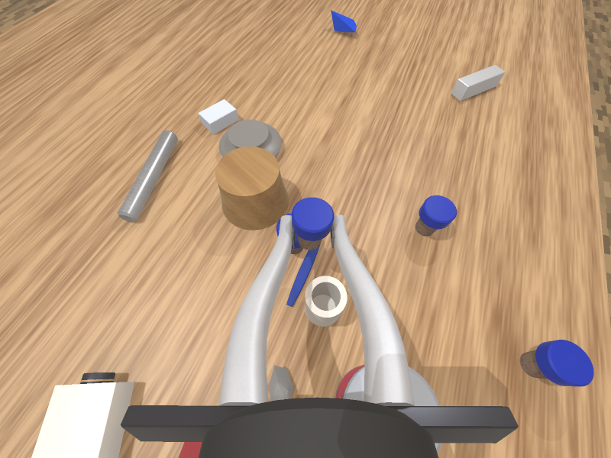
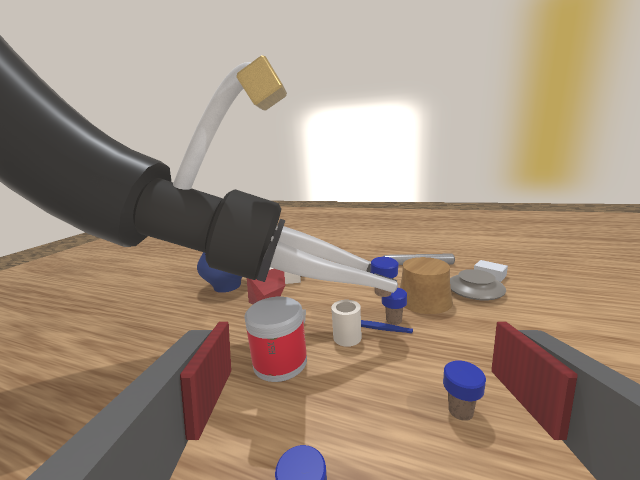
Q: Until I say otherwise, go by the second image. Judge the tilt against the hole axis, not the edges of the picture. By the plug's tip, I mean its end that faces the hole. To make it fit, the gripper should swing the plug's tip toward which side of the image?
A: Right

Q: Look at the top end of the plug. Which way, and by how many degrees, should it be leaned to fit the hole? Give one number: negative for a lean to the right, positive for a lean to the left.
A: +3°

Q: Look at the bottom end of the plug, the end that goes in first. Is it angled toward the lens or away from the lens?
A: away

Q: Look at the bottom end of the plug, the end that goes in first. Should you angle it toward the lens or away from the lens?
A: toward

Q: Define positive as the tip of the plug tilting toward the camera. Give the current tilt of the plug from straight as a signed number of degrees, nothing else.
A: -2

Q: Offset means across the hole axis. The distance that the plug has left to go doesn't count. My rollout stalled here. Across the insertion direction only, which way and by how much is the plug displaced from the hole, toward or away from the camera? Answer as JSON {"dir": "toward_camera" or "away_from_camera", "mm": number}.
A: {"dir": "away_from_camera", "mm": 15.7}

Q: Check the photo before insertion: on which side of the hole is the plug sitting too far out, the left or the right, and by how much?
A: The right, 34.1 mm

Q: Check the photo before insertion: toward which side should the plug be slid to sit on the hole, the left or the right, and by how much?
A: The left, 34.1 mm

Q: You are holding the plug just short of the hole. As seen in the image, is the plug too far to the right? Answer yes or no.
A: Yes
